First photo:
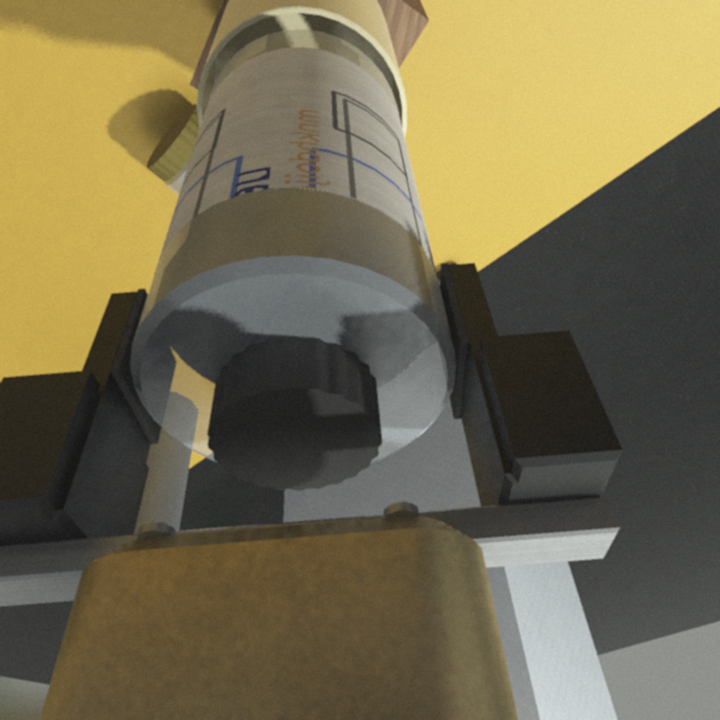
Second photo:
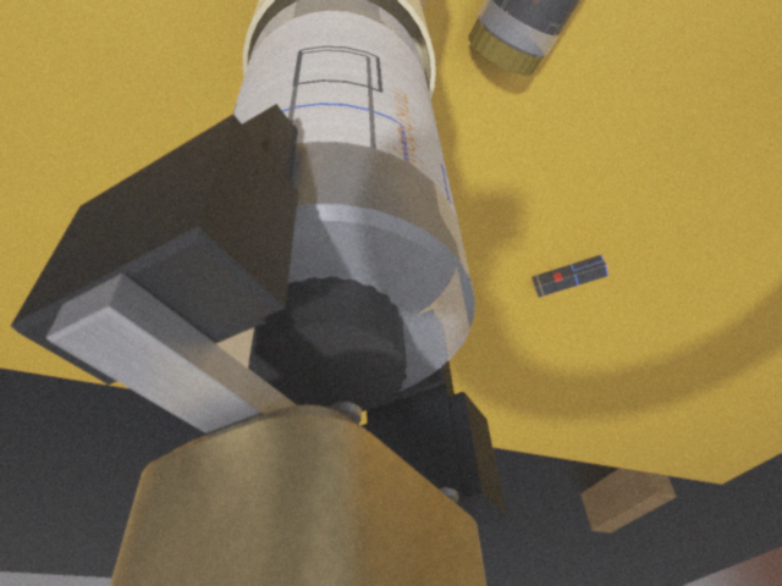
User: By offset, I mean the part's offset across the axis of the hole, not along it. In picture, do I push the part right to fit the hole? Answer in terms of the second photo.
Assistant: Yes

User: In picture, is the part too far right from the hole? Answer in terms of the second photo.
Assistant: No

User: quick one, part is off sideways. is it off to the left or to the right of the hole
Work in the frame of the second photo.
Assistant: to the left
